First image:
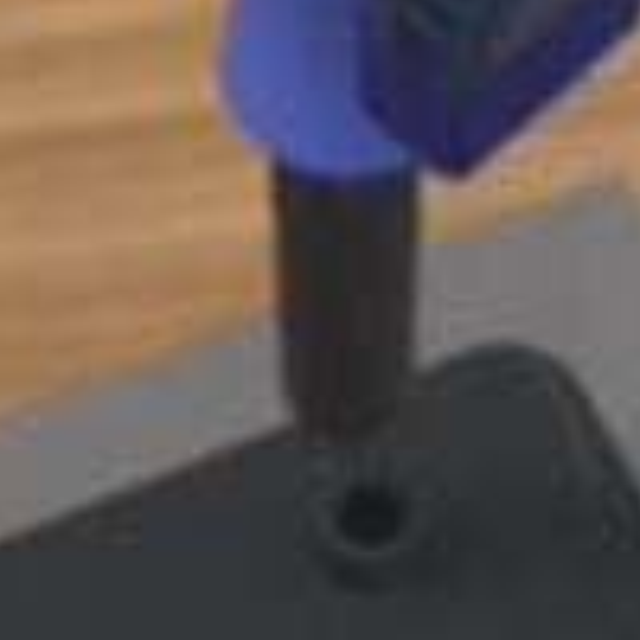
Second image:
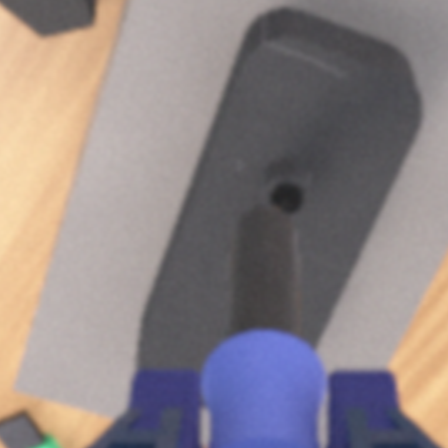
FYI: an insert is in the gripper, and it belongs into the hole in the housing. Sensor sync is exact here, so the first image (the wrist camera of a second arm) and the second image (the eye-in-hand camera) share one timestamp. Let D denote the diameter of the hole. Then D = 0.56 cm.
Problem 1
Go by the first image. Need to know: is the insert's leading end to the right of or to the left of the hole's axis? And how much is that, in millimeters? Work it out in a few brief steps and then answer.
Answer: Tip at (347, 420), hole at (369, 514)
Gap along the axis ≈ 8.8 mm
Pushed straight in, it lands at (345, 475)
Its miss has a component of 24.9 px to the left
Scale that way ≈ 12.78 px/mm
Offset = 24.9 / 12.78 = 1.9 mm
So: left, 1.9 mm
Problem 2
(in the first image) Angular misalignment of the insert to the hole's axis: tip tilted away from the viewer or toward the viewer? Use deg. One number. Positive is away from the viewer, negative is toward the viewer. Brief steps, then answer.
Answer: Tip at (347, 420)
30 mm back along its center line: (346, 190)
If it were straight, that would be at (353, 190)
The difference has a component of 0.7 px toward the viewer
At about 13.48 px/mm, that's 0.7 / 13.48 = 0.1 mm
Its tail end leans asin(0.1 / 30) = 0° that way
So: 0
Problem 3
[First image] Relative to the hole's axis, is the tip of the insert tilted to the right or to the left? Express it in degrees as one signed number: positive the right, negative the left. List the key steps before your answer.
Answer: Tip at (347, 420)
30 mm back along its center line: (346, 190)
If it were straight, that would be at (353, 190)
The difference has a component of 7.1 px to the left
At about 15.74 px/mm, that's 7.1 / 15.74 = 0.5 mm
Its tail end leans asin(0.5 / 30) = 1° that way, so its tip points to the right
So: 1
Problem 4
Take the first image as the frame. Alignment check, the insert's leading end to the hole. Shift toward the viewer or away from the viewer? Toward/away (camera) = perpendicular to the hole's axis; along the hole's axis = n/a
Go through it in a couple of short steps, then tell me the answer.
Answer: The first image: tip at (347, 420), hole at (369, 514)
The second image: tip at (264, 218), hole at (286, 199)
Let g be the gap along the axis, d the offset away from the first image's camera, and s the offset to the right in the first image
s ≈ -1.9 mm
In the first image it looks 6.9 mm out along the axis: 0.45 g + 0.89 d + 0.01 s = 6.9
In the second image it looks 2.7 mm out along the axis: 0.44 g - 0.7 d - 0.56 s = 2.7
Solving: g = 8.9 mm, d = 3.3 mm
So: toward
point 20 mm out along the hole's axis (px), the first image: (375, 385)
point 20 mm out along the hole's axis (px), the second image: (290, 261)
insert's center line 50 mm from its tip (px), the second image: (264, 419)
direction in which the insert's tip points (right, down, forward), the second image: [0.00, -0.59, 0.81]
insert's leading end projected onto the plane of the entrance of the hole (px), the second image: (263, 192)
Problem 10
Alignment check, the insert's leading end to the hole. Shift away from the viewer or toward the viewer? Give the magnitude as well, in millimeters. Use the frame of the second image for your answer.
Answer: away, 1.3 mm
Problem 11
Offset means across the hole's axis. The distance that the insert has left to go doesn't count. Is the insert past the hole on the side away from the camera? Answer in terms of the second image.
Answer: No
